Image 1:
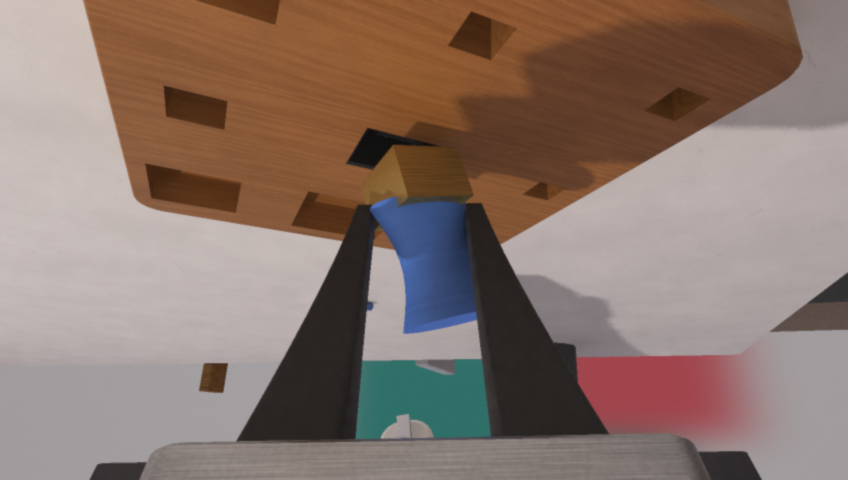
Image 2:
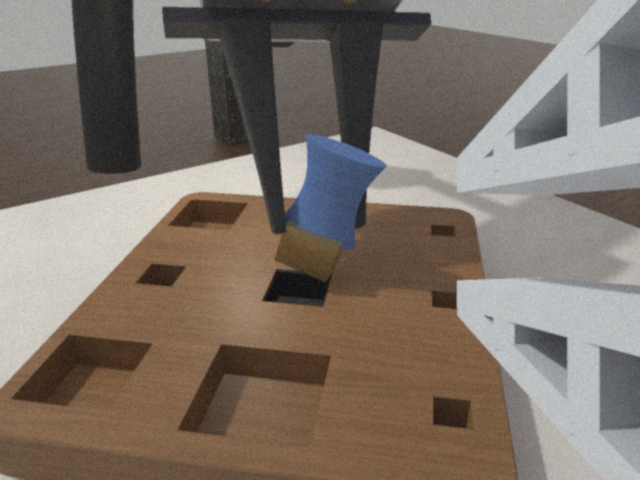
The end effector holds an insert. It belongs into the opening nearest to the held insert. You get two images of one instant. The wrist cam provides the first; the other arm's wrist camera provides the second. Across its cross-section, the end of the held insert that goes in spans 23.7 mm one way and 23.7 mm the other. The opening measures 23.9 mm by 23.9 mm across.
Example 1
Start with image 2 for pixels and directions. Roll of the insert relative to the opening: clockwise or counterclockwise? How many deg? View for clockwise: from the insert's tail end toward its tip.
7.1° clockwise

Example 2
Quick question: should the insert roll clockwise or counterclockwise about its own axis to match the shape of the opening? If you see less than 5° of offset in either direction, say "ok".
Counterclockwise

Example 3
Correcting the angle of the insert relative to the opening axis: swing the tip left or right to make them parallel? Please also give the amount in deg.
17.8° right

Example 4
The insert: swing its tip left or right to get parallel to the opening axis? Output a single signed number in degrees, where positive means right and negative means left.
+17.8

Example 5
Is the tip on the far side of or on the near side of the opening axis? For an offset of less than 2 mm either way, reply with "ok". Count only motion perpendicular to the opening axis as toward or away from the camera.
Far side

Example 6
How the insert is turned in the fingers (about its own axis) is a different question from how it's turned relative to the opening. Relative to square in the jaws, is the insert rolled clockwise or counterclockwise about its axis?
Clockwise

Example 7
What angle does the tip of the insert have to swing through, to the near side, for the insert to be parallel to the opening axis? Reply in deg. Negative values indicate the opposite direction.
-0.9

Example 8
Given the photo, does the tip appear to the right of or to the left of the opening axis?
Right

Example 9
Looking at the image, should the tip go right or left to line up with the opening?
Left

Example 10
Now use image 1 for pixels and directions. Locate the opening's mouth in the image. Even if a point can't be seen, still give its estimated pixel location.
[392, 155]

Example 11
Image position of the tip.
[408, 164]

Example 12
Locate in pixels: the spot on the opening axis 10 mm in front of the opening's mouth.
[390, 182]

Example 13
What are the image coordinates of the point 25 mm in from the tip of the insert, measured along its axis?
[429, 236]

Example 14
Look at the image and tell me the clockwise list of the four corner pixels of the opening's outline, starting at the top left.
[369, 129], [439, 147], [411, 177], [348, 163]

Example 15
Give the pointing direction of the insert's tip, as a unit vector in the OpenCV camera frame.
[-0.27, -0.92, 0.29]

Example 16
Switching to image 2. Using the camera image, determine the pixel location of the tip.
[307, 260]

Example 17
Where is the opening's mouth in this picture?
[298, 286]

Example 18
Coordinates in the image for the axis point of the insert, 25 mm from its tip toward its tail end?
[325, 210]

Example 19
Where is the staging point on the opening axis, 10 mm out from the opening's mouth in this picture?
[298, 266]

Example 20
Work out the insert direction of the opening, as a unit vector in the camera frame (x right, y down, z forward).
[0.00, 0.88, 0.47]

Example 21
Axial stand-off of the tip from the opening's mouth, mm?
7.6 mm

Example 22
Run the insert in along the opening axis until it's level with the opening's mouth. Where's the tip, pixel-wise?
[308, 275]

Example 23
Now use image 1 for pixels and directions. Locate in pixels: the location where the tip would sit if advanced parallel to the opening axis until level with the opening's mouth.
[409, 144]

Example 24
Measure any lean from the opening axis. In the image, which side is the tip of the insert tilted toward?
Left

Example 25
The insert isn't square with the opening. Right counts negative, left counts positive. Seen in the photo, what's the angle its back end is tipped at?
-17.8°

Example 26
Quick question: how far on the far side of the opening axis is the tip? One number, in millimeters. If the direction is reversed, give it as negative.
-8.1

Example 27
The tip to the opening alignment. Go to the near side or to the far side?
Far side
